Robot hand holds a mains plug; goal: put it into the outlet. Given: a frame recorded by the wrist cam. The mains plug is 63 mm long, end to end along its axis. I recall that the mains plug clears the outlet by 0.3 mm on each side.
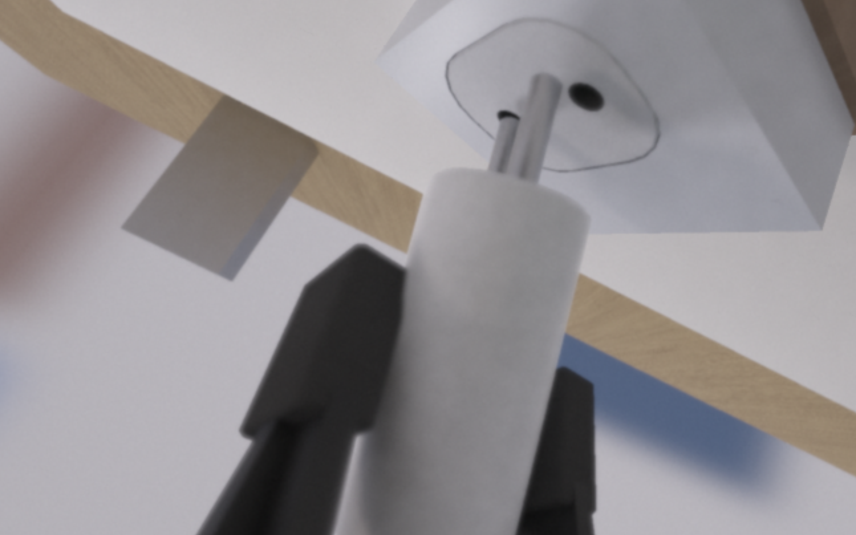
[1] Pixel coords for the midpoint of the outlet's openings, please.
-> [545, 110]
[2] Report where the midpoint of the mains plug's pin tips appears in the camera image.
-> [528, 103]
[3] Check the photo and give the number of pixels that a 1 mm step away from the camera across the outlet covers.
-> 3.5
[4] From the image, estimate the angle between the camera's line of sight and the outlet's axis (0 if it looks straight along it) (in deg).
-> 57 deg
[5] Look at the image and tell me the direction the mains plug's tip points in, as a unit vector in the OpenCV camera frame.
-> [0.24, -0.97, 0.07]
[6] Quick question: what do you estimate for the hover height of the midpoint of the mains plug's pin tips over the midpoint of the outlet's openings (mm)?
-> 3.1 mm
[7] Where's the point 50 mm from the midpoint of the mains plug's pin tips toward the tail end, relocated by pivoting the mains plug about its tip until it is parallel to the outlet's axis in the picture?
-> [358, 411]
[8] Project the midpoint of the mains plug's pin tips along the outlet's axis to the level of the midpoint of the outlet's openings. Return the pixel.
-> [536, 87]
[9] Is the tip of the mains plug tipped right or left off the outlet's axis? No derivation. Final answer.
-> Left
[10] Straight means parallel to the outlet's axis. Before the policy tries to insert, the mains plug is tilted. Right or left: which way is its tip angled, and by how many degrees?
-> Left, 13 degrees
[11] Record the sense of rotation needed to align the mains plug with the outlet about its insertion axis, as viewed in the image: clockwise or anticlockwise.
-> clockwise
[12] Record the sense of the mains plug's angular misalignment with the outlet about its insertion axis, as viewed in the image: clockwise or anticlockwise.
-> anticlockwise
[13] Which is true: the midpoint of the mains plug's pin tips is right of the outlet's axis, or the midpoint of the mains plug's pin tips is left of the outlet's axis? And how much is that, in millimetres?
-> Left, 2.9 mm
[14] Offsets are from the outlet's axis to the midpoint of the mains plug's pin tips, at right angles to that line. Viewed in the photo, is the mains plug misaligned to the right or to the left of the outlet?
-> Left
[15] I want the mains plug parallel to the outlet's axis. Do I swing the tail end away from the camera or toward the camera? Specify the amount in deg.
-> Toward, 9 deg
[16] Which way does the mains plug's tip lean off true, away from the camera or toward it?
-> Toward
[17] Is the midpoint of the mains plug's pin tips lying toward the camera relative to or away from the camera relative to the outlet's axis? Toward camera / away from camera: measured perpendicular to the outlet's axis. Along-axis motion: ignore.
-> Toward
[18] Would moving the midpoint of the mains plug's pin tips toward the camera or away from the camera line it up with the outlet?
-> Away
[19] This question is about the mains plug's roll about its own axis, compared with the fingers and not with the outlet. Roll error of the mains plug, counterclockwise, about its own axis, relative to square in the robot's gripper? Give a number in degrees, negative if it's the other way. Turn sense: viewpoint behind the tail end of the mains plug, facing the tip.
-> 20
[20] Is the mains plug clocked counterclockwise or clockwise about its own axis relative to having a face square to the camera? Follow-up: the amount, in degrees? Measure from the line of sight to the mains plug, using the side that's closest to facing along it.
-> Clockwise, 10 deg
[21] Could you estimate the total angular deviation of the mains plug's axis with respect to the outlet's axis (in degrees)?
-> 16 deg
